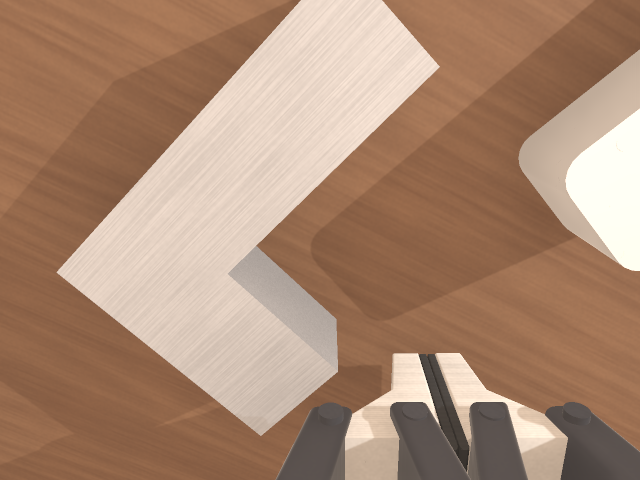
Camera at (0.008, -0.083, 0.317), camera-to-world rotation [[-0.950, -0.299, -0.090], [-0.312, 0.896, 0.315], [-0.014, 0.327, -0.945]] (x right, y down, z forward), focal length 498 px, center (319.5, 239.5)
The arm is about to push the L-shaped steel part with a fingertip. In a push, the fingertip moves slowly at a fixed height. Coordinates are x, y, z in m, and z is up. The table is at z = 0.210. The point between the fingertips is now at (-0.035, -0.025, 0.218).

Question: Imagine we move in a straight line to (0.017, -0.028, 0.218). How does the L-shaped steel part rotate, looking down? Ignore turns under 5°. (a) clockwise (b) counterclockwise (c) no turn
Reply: a

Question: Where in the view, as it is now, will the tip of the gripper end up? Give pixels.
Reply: (208, 305)

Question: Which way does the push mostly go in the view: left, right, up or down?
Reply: left

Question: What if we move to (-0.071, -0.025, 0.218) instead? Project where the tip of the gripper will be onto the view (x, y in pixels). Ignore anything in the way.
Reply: (565, 422)

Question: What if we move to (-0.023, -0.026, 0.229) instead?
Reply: (380, 391)
